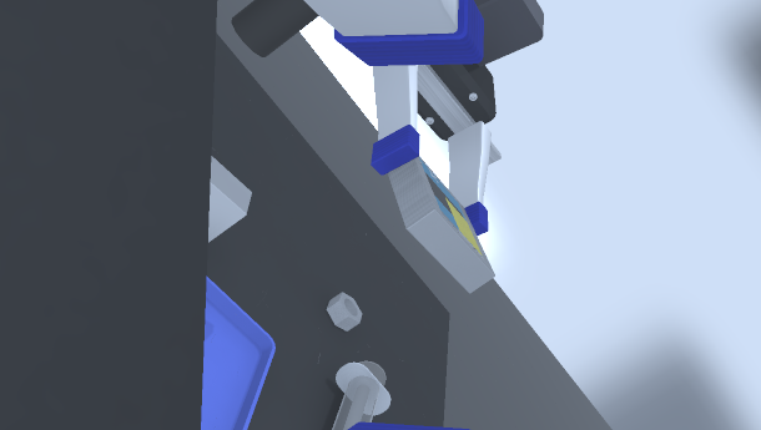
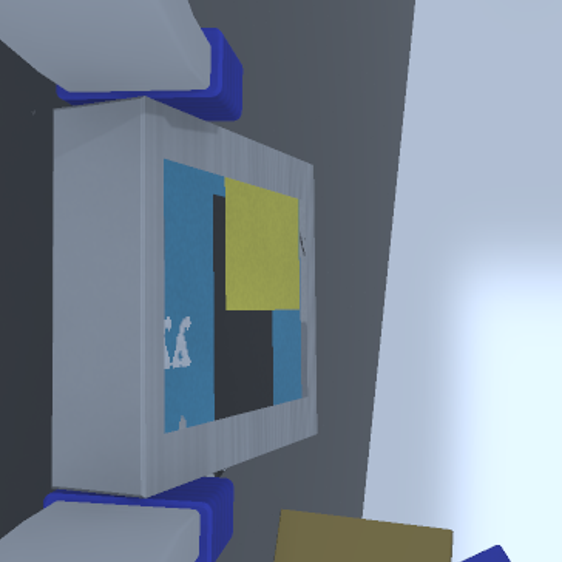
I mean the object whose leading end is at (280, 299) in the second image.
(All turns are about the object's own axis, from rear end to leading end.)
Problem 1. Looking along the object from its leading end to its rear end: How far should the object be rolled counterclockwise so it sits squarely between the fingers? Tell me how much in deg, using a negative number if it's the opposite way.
2
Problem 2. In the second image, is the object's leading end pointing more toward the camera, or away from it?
Away
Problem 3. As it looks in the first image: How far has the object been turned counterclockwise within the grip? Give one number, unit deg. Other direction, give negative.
-2
